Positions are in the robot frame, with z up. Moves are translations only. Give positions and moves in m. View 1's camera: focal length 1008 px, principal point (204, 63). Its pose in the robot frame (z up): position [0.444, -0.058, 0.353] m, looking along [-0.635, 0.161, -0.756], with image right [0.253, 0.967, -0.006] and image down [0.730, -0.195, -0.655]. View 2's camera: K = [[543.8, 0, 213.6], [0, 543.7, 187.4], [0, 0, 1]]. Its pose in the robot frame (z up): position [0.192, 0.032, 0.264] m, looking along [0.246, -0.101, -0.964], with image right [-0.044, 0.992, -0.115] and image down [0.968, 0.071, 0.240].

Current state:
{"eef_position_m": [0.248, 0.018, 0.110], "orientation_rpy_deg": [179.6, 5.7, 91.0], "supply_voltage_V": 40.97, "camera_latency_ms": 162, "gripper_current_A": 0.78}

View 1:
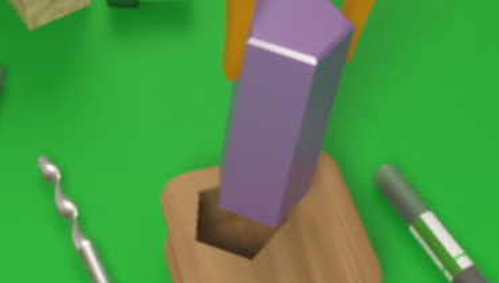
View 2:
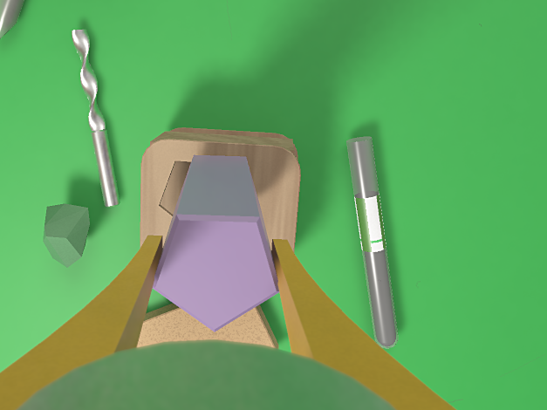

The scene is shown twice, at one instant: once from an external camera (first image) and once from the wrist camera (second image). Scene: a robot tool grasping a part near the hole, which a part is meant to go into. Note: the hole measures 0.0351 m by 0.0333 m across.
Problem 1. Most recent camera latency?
162 ms
